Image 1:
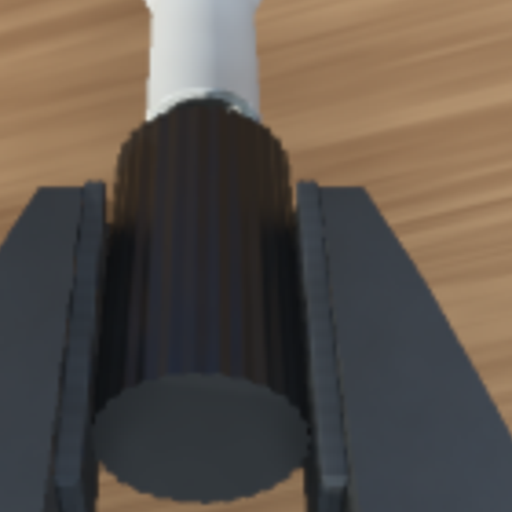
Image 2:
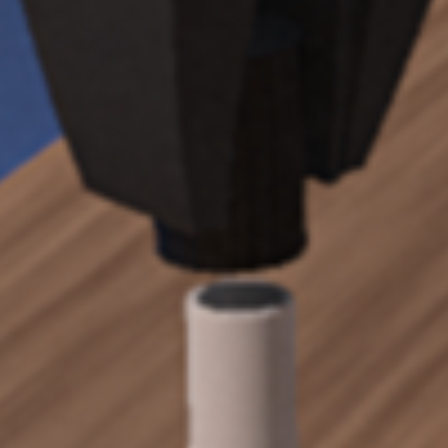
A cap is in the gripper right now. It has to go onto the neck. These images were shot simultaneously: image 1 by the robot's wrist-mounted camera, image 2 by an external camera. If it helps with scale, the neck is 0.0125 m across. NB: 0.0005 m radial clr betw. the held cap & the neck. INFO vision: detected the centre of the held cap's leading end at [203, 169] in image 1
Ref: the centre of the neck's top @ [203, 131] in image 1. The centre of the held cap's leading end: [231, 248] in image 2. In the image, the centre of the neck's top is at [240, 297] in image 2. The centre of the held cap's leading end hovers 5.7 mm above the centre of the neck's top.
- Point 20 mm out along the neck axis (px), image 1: [204, 310]
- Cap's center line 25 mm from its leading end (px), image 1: [200, 430]
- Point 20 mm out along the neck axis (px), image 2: [236, 133]
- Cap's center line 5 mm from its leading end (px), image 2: [230, 207]
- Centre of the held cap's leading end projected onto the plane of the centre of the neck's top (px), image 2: [232, 295]
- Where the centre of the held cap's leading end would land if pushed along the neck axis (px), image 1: [202, 123]

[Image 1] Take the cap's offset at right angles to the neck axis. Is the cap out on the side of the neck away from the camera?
No

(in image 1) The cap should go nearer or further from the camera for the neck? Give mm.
Further, 1 mm.

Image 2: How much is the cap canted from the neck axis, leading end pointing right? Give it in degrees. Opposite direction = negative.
0

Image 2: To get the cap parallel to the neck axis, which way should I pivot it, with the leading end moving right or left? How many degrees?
0 degrees
